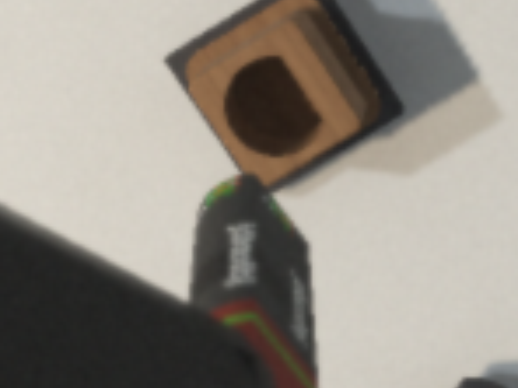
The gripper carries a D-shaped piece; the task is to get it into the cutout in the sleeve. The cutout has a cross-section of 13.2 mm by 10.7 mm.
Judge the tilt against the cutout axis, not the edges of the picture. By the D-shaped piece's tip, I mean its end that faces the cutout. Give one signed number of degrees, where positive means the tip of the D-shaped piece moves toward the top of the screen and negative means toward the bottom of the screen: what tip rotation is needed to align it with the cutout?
-9.2

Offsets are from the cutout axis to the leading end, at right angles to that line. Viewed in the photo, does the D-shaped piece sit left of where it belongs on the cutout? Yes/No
No

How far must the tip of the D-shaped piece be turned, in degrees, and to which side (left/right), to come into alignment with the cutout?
5.5 degrees, right

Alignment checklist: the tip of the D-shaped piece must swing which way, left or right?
right

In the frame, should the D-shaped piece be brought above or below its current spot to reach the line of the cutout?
Above

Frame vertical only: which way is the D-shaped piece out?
Toward the bottom

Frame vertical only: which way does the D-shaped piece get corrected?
Toward the top
